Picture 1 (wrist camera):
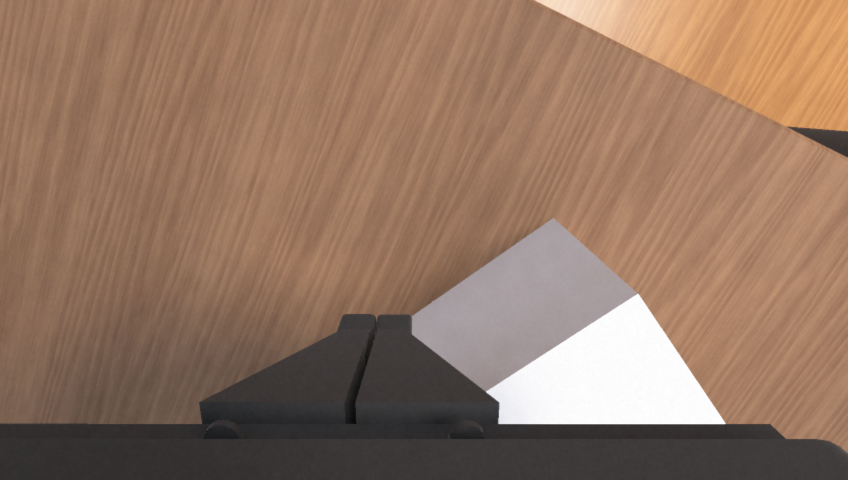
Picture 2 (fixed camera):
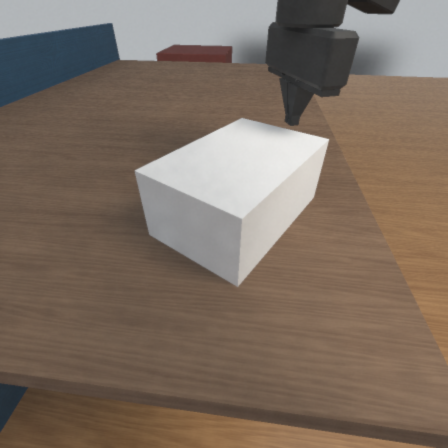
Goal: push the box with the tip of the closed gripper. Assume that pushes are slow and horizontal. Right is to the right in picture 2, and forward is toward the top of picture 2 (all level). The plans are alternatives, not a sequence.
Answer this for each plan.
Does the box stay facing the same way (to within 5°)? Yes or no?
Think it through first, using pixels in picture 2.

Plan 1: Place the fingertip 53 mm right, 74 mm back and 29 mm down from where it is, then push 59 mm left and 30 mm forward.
Center of mass: (240, 186)
Path: (347, 172) to (289, 160)
Looking along the push, its line passes 71 mm right of the center of mass.
Pushing on the right turns it counterclockwise.
Answer: No

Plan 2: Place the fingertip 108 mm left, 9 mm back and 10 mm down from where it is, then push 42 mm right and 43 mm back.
Center of mass: (240, 186)
Path: (205, 133) to (240, 147)
Looking along the push, its line passes 29 mm left of the center of mass.
Pushing on the left turns it clockwise.
Answer: No

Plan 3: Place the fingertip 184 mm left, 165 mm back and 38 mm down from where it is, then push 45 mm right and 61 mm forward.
Center of mass: (240, 186)
Path: (110, 232) to (171, 194)
Looking along the push, its line passes 52 mm left of the center of mass.
Pushing on the left turns it clockwise.
Answer: No

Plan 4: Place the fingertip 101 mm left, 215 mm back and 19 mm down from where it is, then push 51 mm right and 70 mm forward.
Center of mass: (240, 186)
Path: (199, 261) to (263, 202)
Looking along the push, its line passes 45 mm right of the center of mass.
Pushing on the right turns it counterclockwise.
Answer: No
